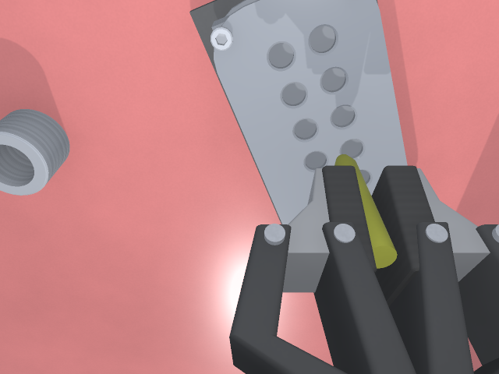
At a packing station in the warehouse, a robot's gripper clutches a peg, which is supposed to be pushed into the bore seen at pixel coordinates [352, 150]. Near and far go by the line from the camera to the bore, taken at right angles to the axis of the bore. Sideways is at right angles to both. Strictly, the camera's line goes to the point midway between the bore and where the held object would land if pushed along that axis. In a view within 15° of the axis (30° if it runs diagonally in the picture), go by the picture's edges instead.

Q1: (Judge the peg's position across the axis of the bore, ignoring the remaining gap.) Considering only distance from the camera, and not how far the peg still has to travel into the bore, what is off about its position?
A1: It is too close to the camera
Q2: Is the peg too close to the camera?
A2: Yes.
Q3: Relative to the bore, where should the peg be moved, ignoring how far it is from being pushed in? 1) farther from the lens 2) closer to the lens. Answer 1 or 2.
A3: 1
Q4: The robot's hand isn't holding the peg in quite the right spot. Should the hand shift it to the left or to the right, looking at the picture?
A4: It should shift it to the right.
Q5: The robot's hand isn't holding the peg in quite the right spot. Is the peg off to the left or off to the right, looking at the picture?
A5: It's off to the left.
